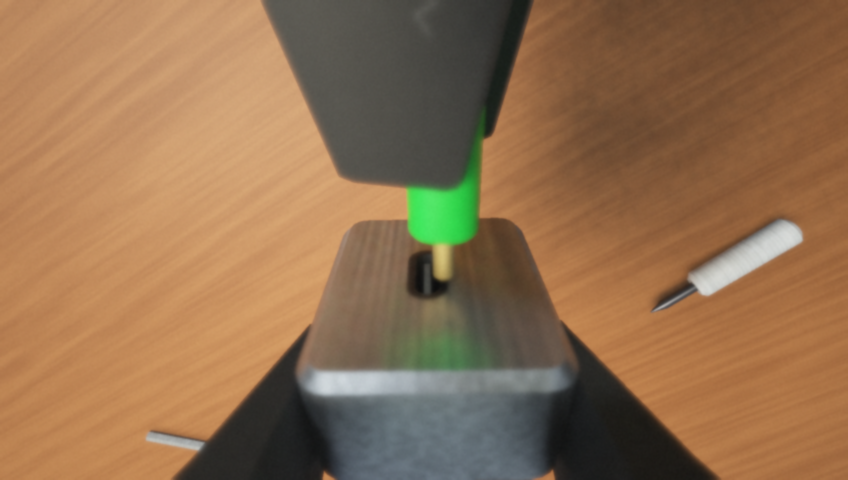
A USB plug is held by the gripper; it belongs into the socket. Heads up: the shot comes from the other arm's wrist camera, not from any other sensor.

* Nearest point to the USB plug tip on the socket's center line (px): [427, 268]
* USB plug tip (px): [443, 262]
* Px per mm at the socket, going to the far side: 4.4
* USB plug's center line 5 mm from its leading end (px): [443, 229]
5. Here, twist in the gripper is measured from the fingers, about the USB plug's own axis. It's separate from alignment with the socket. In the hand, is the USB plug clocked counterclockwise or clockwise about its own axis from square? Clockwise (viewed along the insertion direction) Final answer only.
Counterclockwise
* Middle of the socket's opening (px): [427, 273]
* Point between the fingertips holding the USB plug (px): [427, 156]
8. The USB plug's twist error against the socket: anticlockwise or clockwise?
The twist error is clockwise.
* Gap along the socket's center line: 1 mm
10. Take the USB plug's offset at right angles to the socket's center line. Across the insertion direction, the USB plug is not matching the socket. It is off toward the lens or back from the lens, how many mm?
Back from the lens, 1 mm.
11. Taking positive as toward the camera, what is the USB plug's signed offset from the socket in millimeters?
-1 mm
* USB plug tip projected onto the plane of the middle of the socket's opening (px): [443, 267]
